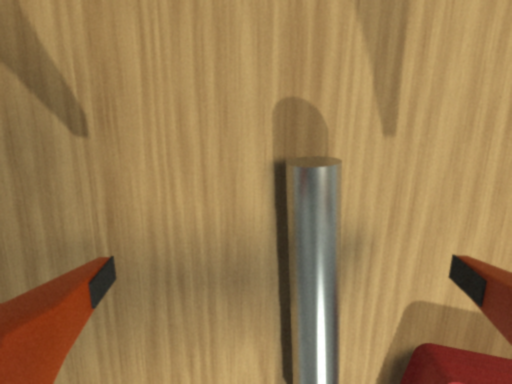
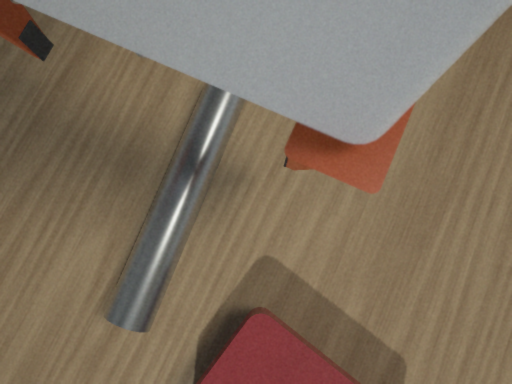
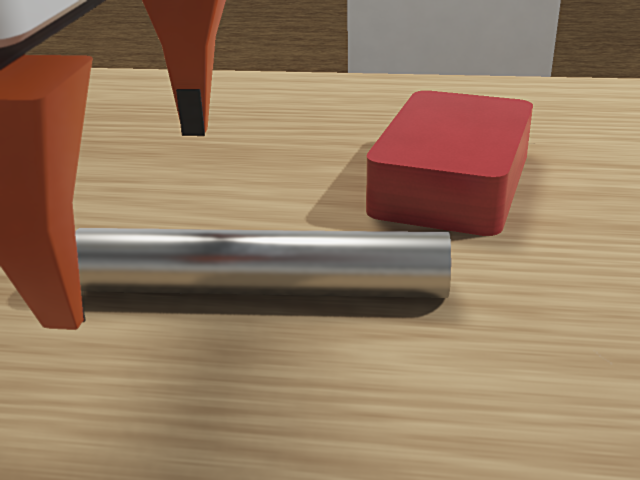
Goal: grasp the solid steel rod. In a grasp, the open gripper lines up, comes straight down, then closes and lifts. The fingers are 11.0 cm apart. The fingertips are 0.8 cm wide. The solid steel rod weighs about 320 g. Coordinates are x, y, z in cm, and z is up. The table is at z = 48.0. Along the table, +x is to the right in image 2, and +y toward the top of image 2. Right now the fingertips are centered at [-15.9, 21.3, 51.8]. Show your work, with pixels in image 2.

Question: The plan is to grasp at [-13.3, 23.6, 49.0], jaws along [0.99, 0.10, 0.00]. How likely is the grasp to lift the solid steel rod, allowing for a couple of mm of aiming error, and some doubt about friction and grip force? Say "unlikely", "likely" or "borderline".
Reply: Open fingertips: [121, 93] and [343, 71]
Their height above the table: 1.0 cm
Way in: clear.
The fingers overlap it by 1.1 cm from their tips.
They meet a corner or a slope.
That's too steep for friction to hold.
Answer: unlikely
